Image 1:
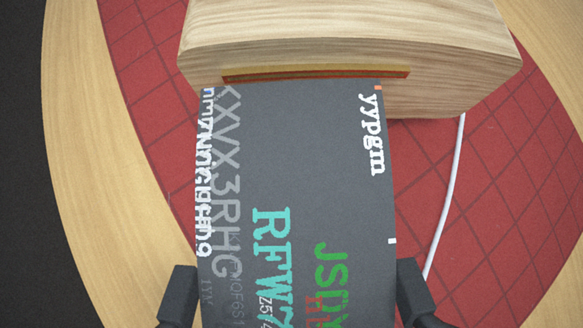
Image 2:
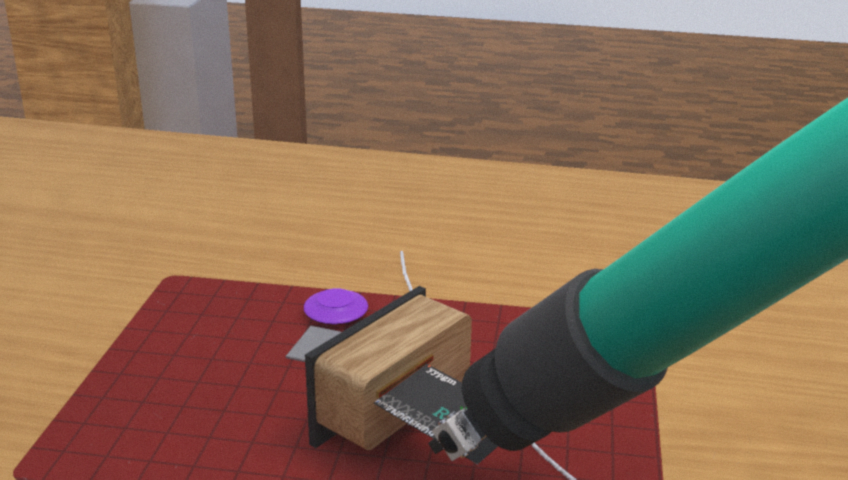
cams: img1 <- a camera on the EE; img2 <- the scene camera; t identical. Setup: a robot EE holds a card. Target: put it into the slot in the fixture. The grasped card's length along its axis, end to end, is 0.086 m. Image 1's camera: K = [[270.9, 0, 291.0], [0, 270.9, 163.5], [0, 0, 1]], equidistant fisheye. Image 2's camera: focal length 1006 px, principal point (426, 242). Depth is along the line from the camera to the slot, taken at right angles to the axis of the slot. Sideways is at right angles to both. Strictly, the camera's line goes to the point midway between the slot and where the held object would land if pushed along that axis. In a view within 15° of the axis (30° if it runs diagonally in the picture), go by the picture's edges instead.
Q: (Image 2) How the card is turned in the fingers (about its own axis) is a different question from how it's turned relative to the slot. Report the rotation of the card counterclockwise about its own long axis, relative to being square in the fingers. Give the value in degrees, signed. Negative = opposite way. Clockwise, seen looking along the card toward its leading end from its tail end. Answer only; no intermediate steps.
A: 3

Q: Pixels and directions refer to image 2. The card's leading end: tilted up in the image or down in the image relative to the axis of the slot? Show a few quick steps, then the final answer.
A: Leading end at (400, 383)
30 mm back along its center line: (435, 402)
If it were straight, that would be at (435, 400)
The difference has a component of 2.0 px down in the image
At about 1.54 px/mm, that's 2.0 / 1.54 = 1.3 mm
Its tail end leans asin(1.3 / 30) = 2° that way, so its leading end points up in the image
Answer: up

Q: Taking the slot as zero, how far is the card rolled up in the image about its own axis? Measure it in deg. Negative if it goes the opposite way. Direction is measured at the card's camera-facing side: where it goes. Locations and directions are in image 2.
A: -3

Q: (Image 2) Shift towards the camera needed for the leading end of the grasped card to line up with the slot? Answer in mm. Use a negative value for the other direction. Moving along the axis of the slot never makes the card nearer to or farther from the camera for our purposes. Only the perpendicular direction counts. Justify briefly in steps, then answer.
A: Image 2: leading end at (400, 383), slot at (407, 376)
Image 1: leading end at (288, 81), slot at (319, 74)
Let g be the gap along the axis, d the offset away from image 2's camera, and s the offset downward in image 2
s ≈ 6.0 mm
In image 2 it looks -1.7 mm out along the axis: 0.85 g + 0.52 d = -1.7
In image 1 it looks -9.0 mm across the axis (right is positive): 0.63 d - 0.77 s = -9.0
Solving: g = 2.3 mm, d = -7.0 mm
Answer: -7.0

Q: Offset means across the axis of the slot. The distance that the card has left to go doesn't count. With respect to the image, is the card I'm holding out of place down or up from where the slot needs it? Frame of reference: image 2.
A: down

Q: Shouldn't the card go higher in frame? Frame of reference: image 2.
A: Yes
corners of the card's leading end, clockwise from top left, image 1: (204, 87), (375, 78), (374, 79), (205, 89)
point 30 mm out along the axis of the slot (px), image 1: (328, 173)
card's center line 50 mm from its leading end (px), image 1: (294, 260)
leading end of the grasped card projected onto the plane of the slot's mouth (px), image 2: (398, 381)
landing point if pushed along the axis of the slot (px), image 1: (288, 74)
